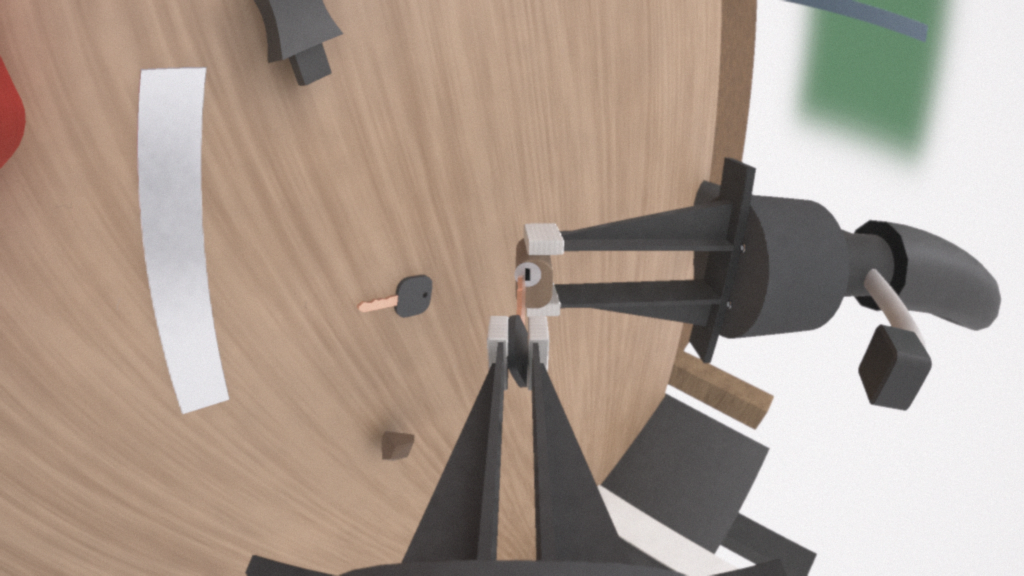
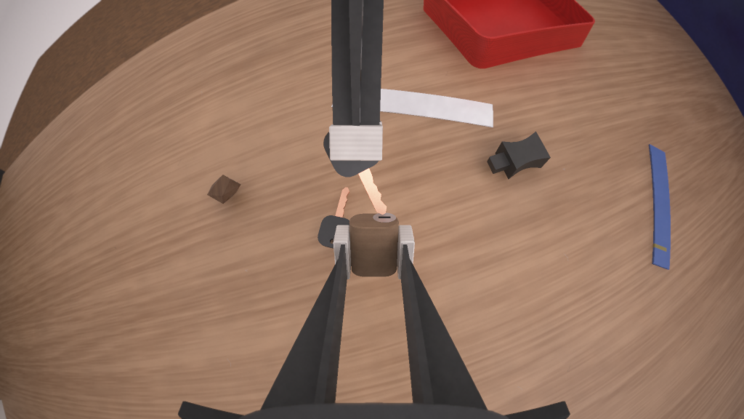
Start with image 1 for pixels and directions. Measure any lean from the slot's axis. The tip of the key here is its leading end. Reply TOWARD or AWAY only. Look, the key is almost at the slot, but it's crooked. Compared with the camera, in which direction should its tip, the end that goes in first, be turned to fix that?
AWAY
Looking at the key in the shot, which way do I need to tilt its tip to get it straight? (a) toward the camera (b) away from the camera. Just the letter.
b
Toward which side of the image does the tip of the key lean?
Right
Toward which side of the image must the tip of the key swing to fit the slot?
Left
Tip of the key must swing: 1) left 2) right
1
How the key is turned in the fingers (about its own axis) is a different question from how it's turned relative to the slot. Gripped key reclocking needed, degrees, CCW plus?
-15.4°
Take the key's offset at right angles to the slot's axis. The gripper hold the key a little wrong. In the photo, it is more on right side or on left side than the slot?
Left side
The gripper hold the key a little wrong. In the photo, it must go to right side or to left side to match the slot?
Right side
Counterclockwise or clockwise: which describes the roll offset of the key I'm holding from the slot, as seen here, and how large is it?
Counterclockwise, 15.1°.
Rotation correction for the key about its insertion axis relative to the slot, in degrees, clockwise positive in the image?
+15.1
